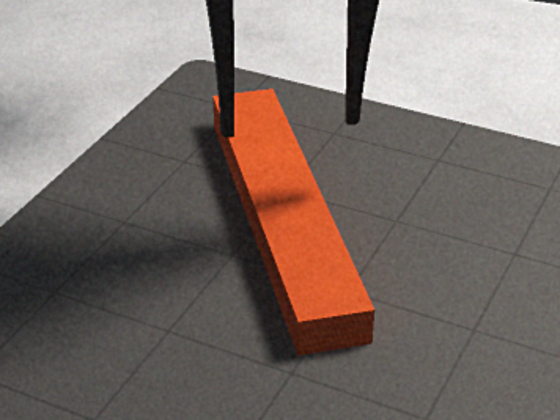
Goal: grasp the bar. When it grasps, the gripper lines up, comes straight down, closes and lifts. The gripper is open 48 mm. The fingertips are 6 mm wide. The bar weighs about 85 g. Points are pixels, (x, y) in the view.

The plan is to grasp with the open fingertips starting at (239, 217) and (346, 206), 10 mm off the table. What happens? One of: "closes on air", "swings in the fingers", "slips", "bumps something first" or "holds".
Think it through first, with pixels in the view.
Way in: clear.
The fingers overlap it by 8 mm from their tips.
Width at the pads: 30 mm
Once gripped, the pads press on it head-on.
Weight: about 85 g
Center of mass: (283, 206), 6 mm horizontally from the middle of where it's gripped
The pads can hold that.
Answer: holds
